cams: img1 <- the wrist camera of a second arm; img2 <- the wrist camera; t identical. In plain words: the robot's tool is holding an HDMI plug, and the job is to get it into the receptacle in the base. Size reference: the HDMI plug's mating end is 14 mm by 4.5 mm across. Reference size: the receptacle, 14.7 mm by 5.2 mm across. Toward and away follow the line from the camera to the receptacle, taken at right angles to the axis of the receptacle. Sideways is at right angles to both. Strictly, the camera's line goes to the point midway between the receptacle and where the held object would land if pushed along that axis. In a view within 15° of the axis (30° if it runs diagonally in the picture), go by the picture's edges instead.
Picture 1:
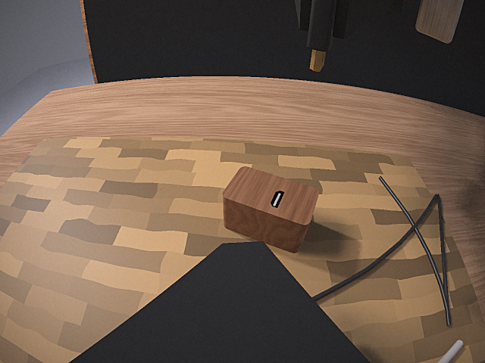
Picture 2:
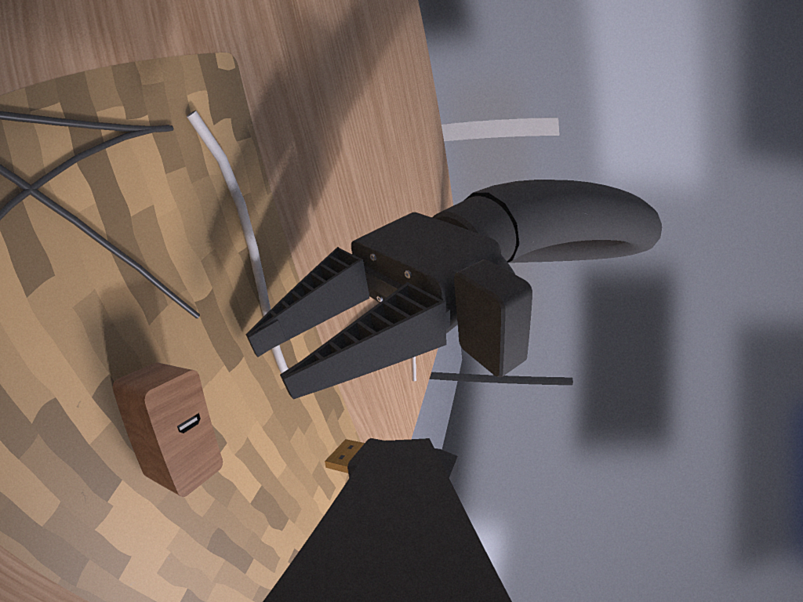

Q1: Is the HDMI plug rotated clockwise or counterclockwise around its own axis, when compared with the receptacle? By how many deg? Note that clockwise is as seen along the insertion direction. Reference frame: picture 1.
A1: 0 degrees
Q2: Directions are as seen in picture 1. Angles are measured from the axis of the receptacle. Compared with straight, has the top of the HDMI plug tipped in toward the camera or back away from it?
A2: It has tipped 2 degrees back away from the camera.
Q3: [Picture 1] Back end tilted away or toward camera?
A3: away
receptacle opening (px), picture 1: (277, 198)
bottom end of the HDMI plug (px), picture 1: (316, 67)
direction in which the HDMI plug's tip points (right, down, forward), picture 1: [-0.04, 0.75, 0.66]
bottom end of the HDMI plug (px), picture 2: (335, 454)
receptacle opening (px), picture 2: (189, 424)
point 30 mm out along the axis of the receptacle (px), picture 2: (234, 438)
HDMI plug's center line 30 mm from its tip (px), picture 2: (422, 472)
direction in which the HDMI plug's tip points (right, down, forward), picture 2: [-0.93, -0.03, 0.36]
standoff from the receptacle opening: 81.2 mm
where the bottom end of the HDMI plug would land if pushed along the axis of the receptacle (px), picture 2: (180, 413)
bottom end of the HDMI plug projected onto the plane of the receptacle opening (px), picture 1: (289, 198)
